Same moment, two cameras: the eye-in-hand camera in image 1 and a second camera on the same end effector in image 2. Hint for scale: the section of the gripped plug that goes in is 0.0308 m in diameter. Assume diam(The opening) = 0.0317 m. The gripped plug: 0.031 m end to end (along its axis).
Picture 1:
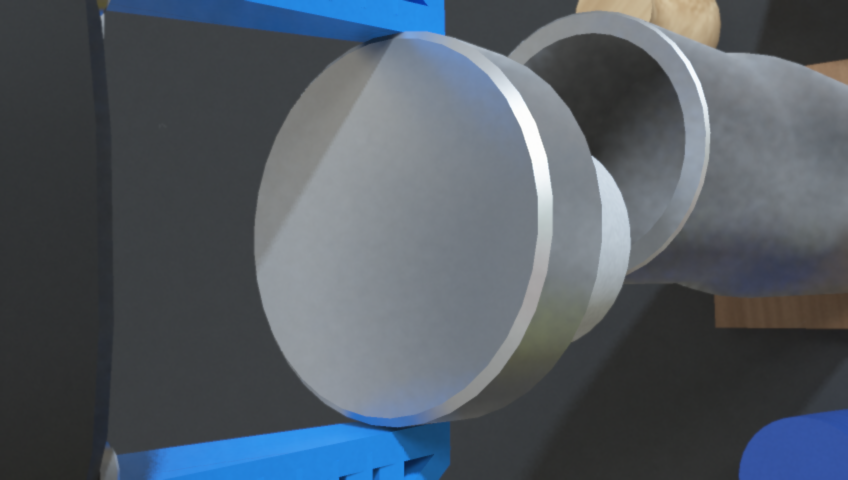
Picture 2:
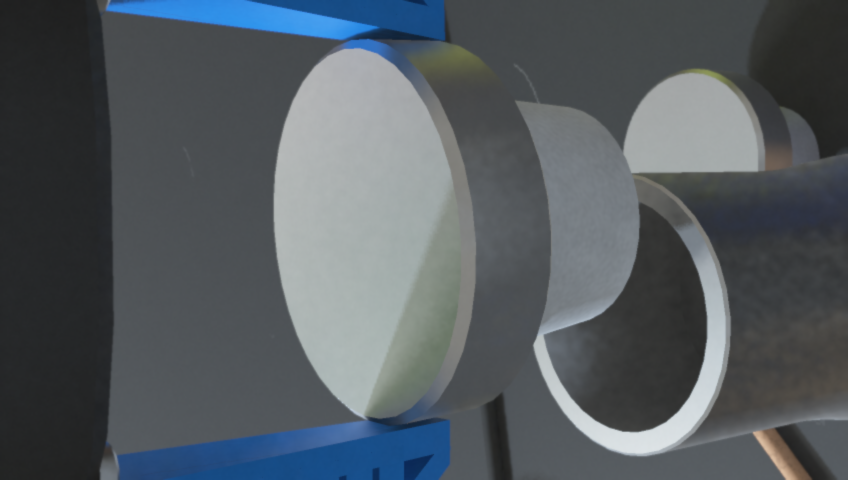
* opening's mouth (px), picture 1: (579, 147)
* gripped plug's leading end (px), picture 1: (536, 244)
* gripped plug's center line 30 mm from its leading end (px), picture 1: (383, 227)
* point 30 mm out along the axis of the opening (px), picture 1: (444, 123)
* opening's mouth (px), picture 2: (615, 314)
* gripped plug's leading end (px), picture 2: (561, 215)
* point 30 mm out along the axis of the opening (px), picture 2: (430, 335)
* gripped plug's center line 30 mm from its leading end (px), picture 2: (358, 234)
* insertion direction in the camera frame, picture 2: [0.83, -0.05, 0.55]
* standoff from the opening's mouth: 9.5 mm
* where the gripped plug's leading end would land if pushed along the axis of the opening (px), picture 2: (615, 213)
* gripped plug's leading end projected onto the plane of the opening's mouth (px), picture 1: (574, 245)
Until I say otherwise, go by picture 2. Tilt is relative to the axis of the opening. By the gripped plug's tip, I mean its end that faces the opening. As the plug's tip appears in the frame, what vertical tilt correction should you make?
Tip tilted down
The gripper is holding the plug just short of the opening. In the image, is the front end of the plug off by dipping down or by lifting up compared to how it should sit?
up
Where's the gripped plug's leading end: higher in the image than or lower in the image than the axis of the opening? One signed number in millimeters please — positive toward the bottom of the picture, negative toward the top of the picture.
-13.5
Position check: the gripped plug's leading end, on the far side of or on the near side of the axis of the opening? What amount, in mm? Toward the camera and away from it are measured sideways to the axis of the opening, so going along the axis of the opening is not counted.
near side, 1.6 mm
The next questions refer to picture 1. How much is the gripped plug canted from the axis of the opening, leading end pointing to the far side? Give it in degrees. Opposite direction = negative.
0
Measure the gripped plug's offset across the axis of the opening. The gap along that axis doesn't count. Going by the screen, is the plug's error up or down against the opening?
The error is down on the screen.
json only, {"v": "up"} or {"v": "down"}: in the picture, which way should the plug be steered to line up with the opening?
{"v": "up"}
